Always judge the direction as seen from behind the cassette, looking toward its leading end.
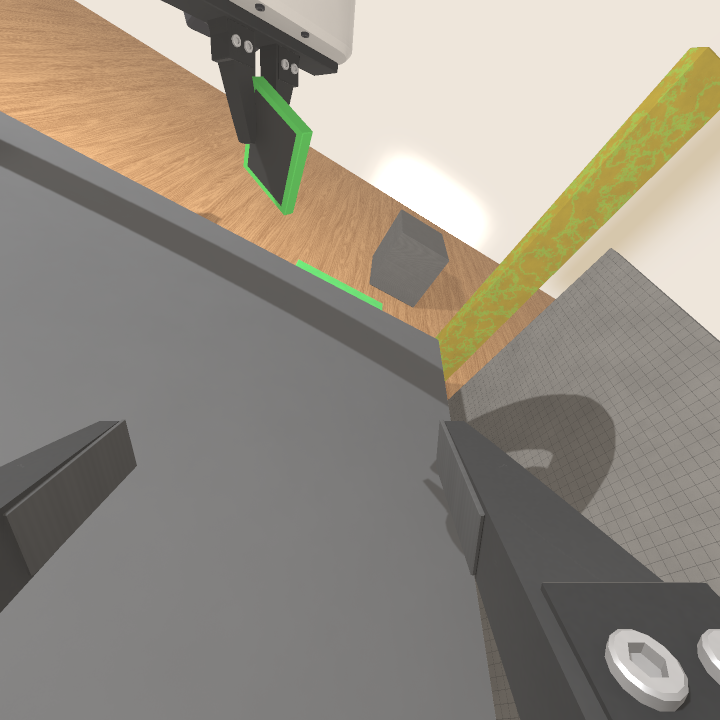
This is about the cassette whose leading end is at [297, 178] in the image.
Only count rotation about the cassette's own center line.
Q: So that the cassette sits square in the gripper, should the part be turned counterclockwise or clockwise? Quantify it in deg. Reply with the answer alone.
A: 17 degrees counterclockwise
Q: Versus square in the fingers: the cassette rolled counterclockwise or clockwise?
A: Clockwise
